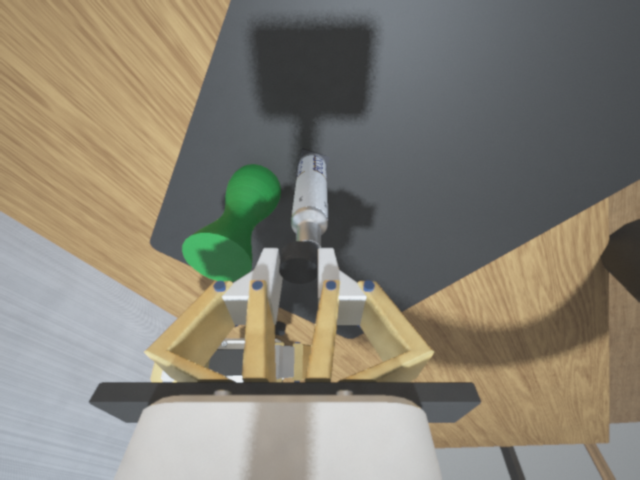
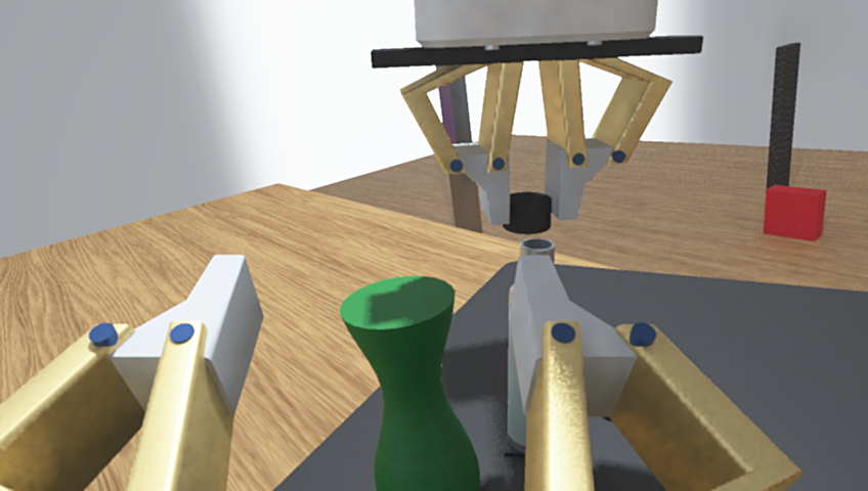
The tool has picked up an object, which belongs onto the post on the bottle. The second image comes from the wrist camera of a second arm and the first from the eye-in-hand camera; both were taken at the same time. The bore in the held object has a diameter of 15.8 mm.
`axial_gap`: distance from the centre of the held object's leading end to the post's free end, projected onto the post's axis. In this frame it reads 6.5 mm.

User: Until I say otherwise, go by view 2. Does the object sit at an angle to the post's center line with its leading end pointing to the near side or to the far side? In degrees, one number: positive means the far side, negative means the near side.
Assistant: 0
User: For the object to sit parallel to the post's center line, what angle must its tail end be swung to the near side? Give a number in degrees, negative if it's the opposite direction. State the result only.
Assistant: 0
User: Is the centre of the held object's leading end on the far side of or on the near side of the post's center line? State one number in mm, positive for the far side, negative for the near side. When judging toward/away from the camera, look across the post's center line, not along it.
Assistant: 2.2
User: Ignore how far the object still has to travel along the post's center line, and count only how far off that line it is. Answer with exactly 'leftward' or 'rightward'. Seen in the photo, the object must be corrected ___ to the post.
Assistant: rightward
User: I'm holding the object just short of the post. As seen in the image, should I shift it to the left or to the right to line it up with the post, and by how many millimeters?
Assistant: To the right, 4.5 mm
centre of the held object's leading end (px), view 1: (300, 254)
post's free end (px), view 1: (308, 249)
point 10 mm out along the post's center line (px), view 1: (307, 263)
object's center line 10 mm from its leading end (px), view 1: (299, 269)
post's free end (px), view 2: (537, 243)
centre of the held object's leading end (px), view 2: (526, 226)
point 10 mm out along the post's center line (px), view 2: (538, 220)
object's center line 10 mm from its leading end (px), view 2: (527, 202)
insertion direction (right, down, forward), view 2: [0.04, 0.94, 0.35]
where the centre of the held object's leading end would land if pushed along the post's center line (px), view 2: (526, 241)
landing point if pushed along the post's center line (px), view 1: (300, 245)
